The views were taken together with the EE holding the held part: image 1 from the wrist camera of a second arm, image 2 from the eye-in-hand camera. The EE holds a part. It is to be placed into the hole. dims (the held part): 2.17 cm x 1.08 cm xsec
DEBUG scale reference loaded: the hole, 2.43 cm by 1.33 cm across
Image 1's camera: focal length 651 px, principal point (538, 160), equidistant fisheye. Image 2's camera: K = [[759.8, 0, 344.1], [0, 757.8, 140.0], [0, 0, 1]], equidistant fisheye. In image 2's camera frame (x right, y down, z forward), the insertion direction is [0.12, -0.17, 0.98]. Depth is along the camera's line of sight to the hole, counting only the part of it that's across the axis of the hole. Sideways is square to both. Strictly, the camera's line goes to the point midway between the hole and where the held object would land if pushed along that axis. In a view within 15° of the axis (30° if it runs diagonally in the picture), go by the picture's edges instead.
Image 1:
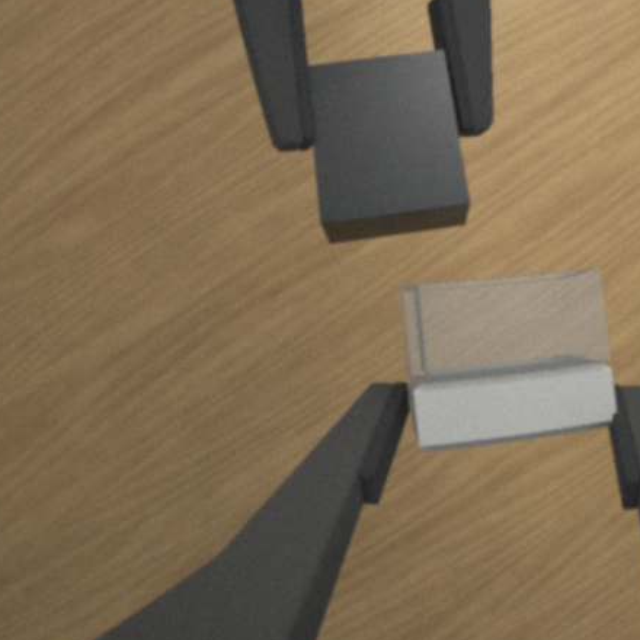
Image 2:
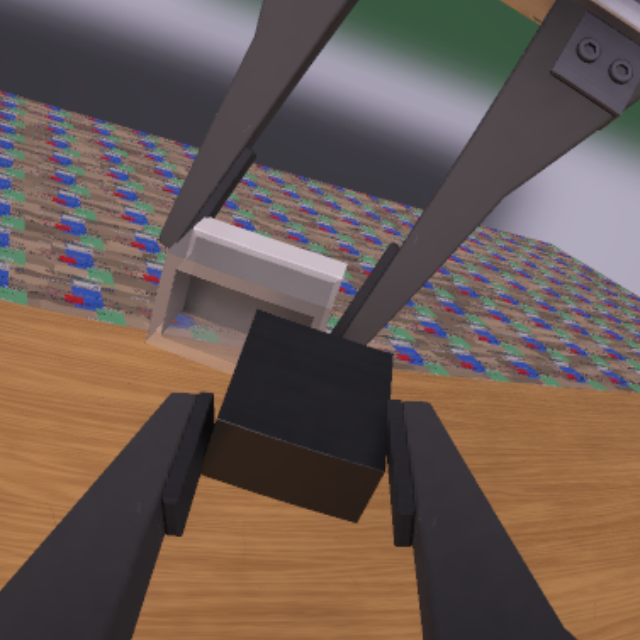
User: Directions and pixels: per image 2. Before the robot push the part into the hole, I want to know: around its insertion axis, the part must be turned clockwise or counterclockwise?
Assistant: Counterclockwise

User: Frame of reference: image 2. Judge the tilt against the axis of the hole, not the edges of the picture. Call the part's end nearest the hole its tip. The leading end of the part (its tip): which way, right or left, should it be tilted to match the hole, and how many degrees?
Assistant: Right, 5°

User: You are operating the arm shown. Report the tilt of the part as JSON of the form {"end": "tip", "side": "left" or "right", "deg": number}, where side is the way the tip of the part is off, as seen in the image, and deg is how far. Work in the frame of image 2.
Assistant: {"end": "tip", "side": "left", "deg": 5}

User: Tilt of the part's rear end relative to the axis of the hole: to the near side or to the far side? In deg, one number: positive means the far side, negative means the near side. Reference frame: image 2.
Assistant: 8

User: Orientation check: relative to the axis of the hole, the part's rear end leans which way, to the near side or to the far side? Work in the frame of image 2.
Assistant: Far side

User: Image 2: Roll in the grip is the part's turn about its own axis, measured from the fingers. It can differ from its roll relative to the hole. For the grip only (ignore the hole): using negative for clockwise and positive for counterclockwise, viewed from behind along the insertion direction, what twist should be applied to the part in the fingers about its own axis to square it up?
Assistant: 17°

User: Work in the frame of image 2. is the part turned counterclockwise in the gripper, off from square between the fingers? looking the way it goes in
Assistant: no

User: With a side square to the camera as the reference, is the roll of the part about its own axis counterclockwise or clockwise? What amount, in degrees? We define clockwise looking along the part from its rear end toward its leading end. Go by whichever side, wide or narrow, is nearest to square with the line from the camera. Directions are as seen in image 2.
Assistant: 8° clockwise

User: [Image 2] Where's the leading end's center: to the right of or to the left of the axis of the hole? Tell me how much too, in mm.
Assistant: 13.8 mm right

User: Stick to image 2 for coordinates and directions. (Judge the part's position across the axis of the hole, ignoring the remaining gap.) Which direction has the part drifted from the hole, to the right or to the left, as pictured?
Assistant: It has drifted to the right.
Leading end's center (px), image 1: (396, 225)
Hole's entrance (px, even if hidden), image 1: (493, 281)
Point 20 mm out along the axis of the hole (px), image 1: (481, 158)
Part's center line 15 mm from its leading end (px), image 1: (384, 134)
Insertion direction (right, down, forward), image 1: [0.11, 0.96, -0.24]
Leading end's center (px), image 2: (314, 358)
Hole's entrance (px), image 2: (234, 327)
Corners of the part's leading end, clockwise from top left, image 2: (257, 308), (393, 353), (369, 404), (239, 361)
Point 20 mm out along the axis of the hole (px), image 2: (200, 382)
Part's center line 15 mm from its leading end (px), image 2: (301, 420)
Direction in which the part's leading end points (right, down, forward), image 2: [0.09, -0.33, 0.94]
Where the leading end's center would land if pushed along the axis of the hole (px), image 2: (323, 334)
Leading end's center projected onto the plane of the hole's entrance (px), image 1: (401, 287)

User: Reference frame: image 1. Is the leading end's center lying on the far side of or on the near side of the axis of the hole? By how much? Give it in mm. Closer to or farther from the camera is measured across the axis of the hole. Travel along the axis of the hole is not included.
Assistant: 5.9 mm to the near side

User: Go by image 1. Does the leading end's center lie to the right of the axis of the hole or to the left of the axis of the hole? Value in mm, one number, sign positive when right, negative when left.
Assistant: -13.9

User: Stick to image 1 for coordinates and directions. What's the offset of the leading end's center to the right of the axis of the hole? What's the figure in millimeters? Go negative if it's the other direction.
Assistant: -13.9
